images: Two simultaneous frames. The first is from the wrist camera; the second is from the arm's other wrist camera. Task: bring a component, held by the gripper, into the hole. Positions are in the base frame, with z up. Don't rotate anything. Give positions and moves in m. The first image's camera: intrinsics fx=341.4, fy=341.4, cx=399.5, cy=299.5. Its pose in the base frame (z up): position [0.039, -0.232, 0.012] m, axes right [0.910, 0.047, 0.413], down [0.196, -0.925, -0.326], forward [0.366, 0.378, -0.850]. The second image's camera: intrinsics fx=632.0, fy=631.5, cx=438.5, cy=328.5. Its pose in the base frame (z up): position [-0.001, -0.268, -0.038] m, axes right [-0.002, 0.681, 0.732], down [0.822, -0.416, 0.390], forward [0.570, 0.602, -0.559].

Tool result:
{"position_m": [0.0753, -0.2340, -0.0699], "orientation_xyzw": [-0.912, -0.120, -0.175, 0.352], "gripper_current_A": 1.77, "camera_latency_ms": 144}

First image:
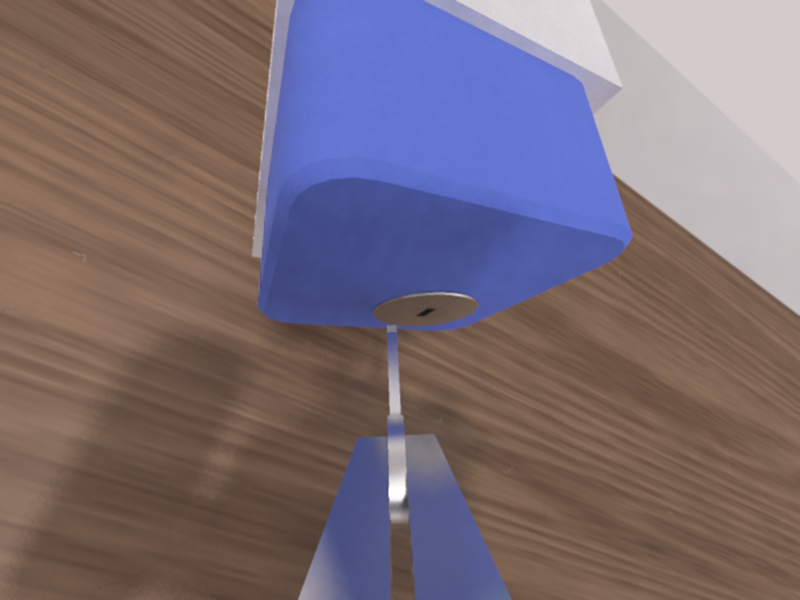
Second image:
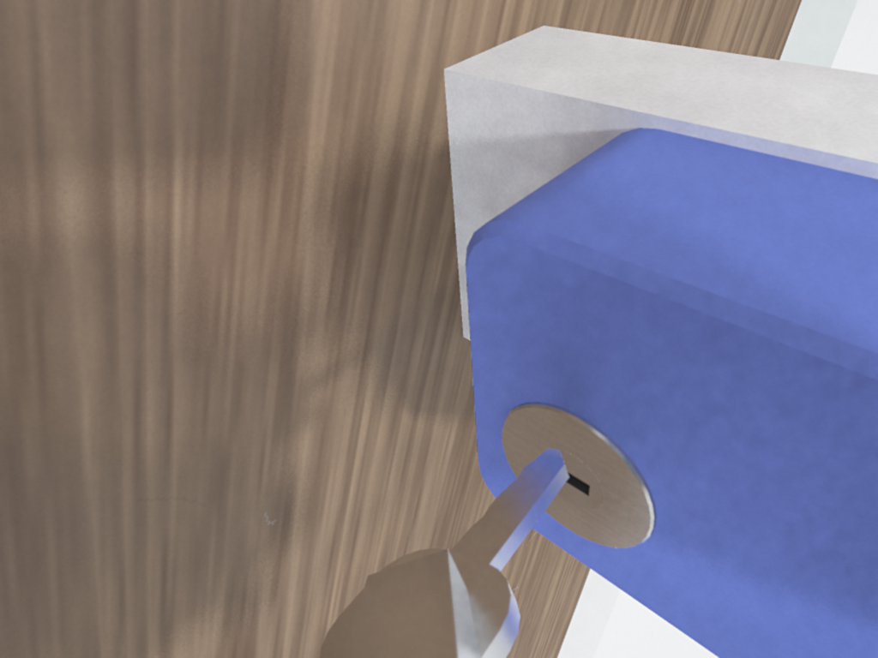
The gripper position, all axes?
[0.0753, -0.2340, -0.0699]

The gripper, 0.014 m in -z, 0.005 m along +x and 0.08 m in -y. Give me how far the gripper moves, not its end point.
[0.0050, -0.0800, -0.0140]

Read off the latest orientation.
[-0.912, -0.120, -0.175, 0.352]

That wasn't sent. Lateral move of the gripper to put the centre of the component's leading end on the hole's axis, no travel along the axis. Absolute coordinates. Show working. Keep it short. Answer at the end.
Now at [0.0753, -0.2340, -0.0699]
Move by [0.0111, 0.0013, 0.0001]
x: 0.0753 + 0.0111 = 0.0864
y: -0.2340 + 0.0013 = -0.2327
z: -0.0699 + 0.0001 = -0.0698
=> [0.0864, -0.2327, -0.0698]
